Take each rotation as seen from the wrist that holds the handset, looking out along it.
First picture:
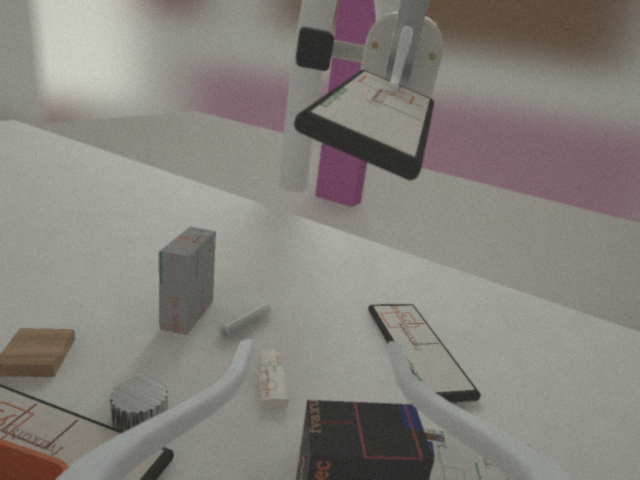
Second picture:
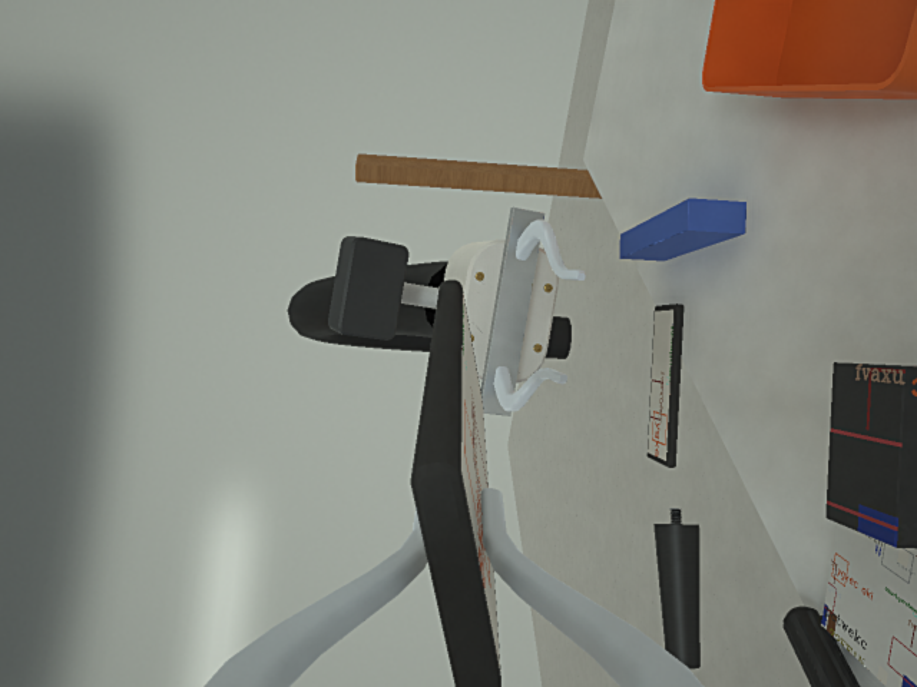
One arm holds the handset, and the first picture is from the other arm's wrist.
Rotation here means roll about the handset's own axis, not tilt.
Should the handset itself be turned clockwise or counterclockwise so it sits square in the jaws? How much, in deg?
clockwise, 11°
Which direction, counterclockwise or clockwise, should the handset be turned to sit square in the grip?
clockwise
